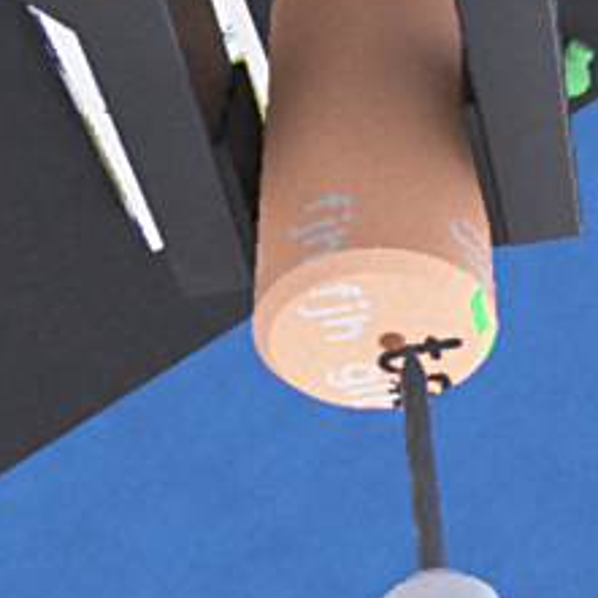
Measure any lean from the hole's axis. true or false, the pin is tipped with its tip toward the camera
false

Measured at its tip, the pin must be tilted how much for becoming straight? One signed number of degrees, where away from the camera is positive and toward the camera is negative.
-3.5°

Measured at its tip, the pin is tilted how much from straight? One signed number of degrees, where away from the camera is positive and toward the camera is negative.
+3.5°

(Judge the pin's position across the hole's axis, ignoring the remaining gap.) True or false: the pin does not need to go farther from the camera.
False

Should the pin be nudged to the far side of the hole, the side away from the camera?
Yes

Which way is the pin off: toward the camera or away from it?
Toward the camera, 22.2 mm.

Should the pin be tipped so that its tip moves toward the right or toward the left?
Its tip should move toward the right.

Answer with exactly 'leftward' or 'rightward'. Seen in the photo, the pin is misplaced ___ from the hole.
rightward
